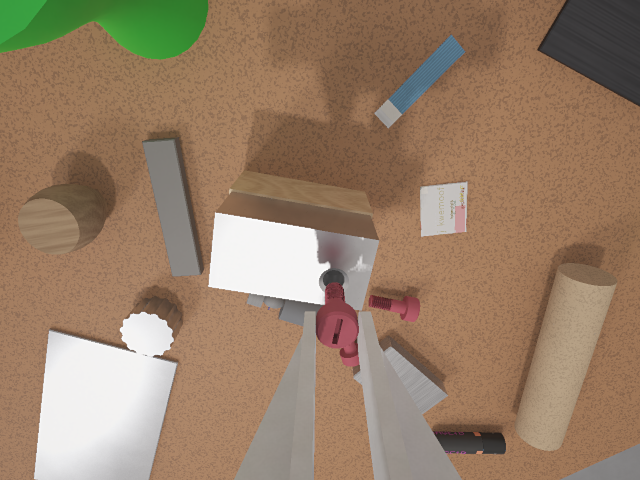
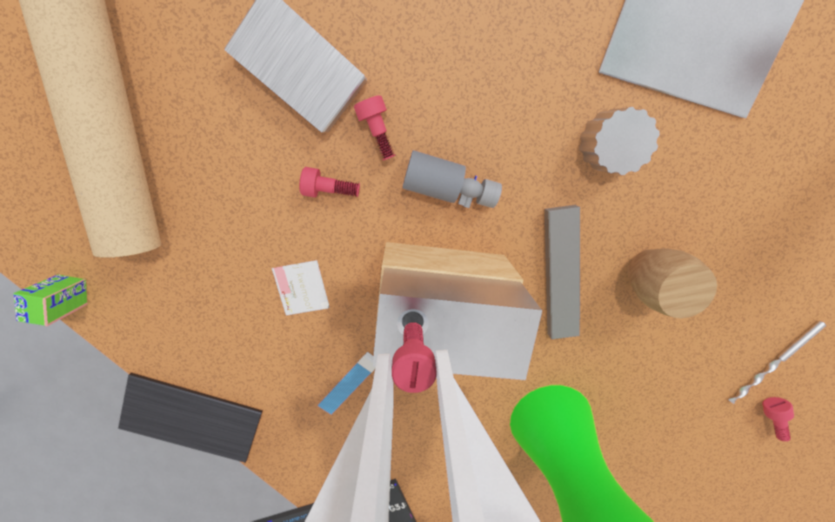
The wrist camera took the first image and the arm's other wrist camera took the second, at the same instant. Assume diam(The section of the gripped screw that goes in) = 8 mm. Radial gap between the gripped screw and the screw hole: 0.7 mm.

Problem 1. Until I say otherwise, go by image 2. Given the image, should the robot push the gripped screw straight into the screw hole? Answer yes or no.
Yes. It's lined up and straight, so guide it straight in.
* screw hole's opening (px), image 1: [333, 281]
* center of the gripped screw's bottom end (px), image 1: [334, 290]
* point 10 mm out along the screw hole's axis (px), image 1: [334, 293]
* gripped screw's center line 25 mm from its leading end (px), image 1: [336, 323]
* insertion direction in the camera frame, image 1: [0.00, -0.38, 0.93]
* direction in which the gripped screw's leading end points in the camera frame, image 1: [0.00, -0.37, 0.93]
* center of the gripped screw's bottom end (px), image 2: [413, 330]
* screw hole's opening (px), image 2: [412, 323]
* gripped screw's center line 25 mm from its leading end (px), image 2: [414, 366]
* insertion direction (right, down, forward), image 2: [-0.03, -0.31, 0.95]
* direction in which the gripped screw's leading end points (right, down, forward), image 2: [-0.02, -0.32, 0.95]
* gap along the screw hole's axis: 6.9 mm
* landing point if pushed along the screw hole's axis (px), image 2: [412, 322]
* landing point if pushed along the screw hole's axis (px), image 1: [333, 282]
